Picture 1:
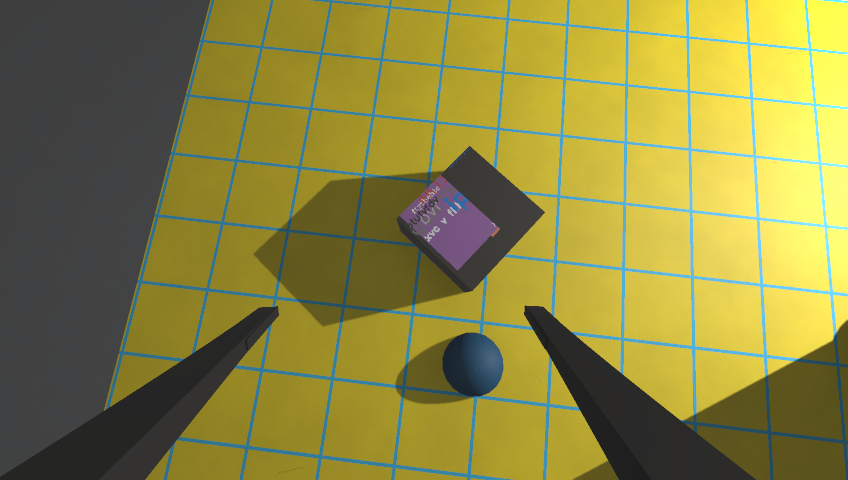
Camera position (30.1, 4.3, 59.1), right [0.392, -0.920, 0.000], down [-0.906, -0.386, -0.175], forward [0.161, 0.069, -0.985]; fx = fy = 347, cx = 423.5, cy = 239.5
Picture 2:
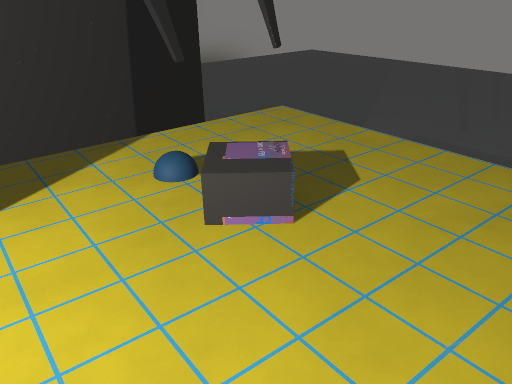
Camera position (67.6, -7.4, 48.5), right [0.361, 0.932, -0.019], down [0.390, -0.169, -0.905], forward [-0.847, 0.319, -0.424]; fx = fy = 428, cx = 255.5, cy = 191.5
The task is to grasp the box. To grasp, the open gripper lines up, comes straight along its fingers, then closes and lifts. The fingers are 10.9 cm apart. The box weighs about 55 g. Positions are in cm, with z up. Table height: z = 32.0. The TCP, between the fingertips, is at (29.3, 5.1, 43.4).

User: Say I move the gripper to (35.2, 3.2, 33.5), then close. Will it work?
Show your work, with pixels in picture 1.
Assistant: Open fingertips: (392, 243) and (538, 243)
Their height above the table: 1.5 cm
Way in: clear.
The fingers overlap it by 3.2 cm from their tips.
They meet a corner or a slope.
That's too steep for friction to hold.
Answer: No
